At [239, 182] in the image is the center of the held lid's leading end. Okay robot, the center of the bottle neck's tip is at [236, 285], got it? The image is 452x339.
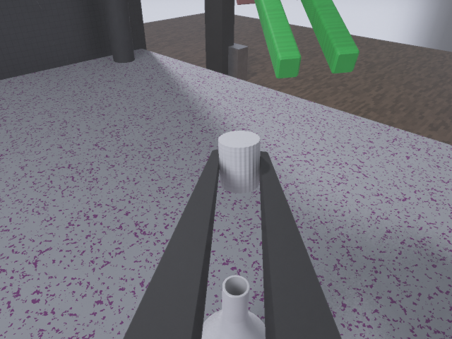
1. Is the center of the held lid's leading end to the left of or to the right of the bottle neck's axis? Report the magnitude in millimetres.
0 mm

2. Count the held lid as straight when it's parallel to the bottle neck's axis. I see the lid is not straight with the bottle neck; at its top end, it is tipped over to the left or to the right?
It is tipped to the left.

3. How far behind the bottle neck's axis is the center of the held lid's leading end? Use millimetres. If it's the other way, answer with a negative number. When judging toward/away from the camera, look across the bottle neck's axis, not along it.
25

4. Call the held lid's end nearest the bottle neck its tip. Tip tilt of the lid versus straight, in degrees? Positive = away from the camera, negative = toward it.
-4°

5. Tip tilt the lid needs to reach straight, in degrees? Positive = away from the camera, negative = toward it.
+4°
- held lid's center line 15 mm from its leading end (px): [239, 148]
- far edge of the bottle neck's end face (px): [236, 274]
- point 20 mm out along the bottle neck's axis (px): [237, 249]
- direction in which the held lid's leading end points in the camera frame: [0.03, 0.87, 0.49]
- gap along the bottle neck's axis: 30 mm
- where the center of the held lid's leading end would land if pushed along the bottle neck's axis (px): [237, 238]
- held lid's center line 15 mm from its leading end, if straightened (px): [241, 149]
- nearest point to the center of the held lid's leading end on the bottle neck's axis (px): [238, 227]
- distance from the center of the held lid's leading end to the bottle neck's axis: 25 mm
